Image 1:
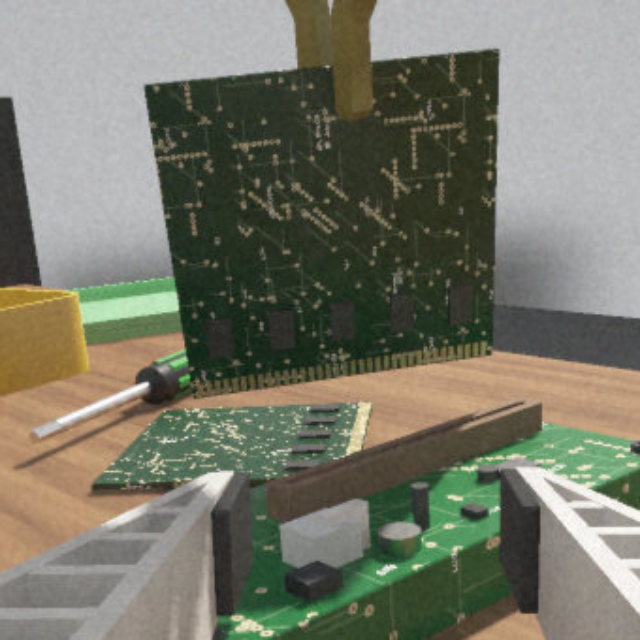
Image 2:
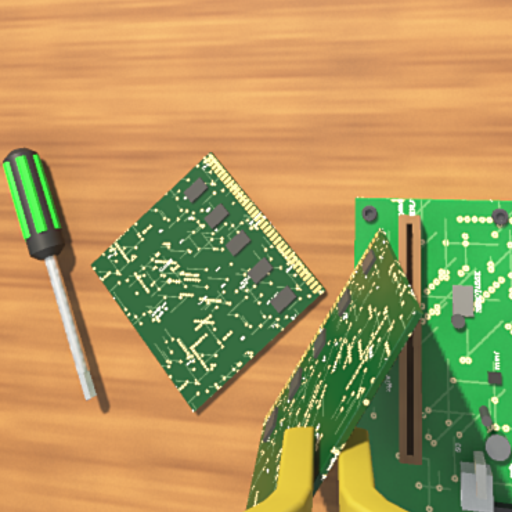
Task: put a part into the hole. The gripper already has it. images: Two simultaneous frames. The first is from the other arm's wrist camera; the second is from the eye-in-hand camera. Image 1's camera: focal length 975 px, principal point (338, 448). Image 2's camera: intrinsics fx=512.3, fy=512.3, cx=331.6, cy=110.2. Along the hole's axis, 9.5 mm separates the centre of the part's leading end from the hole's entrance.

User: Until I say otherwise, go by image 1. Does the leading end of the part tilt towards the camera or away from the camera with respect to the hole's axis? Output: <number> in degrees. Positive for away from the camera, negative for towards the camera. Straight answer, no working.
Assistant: 14.0
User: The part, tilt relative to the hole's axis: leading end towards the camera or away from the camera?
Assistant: Away
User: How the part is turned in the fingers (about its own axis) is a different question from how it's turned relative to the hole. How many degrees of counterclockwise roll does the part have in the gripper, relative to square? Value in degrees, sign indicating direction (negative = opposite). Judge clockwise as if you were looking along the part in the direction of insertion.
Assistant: -30.8
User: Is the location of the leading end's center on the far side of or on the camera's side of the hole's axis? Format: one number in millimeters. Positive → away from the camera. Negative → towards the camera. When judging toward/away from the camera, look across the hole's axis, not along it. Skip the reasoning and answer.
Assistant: 23
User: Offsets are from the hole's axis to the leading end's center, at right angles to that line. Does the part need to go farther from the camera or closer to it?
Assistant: Closer to the camera, by 23 mm.
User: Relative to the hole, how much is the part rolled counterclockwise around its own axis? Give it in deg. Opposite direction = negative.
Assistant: -30.8
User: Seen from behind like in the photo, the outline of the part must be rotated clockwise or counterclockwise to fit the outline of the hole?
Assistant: counterclockwise
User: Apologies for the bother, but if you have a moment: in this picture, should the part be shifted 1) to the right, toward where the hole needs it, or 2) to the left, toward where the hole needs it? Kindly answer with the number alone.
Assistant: 1
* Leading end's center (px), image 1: (345, 375)
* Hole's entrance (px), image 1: (417, 438)
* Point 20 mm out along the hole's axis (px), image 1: (413, 347)
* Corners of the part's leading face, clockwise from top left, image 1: (199, 395), (484, 353), (486, 356), (199, 398)
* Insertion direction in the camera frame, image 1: [0.07, 0.95, 0.30]
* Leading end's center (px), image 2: (324, 324)
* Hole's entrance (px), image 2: (409, 335)
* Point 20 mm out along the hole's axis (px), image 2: (408, 353)
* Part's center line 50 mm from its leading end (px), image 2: (322, 415)
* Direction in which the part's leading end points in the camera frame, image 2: [-0.01, 0.00, 1.00]
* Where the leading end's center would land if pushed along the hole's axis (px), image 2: (329, 317)
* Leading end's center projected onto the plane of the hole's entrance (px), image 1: (348, 414)
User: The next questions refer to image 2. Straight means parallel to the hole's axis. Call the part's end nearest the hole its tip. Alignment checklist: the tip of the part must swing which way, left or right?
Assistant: right
